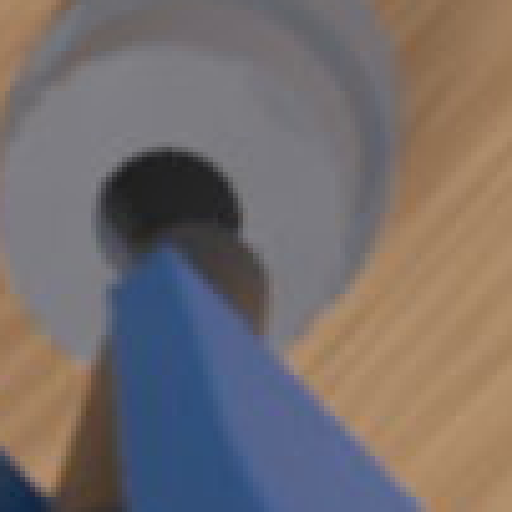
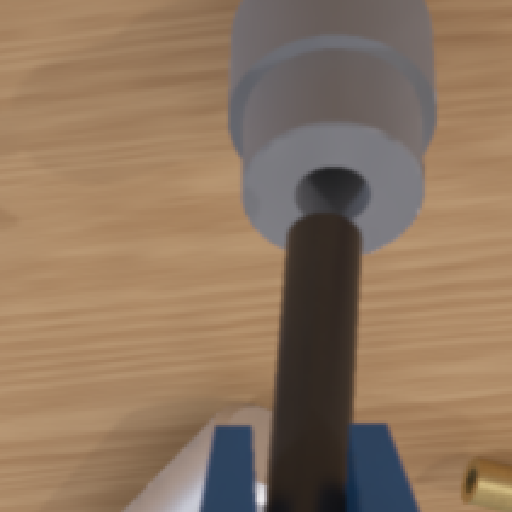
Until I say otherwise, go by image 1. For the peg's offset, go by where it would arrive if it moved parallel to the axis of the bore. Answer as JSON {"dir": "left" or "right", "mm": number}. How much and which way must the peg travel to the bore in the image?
{"dir": "left", "mm": 3.3}
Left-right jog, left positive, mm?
3.3 mm
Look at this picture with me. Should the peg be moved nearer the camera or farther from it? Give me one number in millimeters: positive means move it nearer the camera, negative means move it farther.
+0.6 mm
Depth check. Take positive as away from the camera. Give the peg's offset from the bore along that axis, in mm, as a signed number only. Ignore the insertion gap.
+0.6
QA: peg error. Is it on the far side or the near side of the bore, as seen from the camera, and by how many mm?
Far side, 0.6 mm
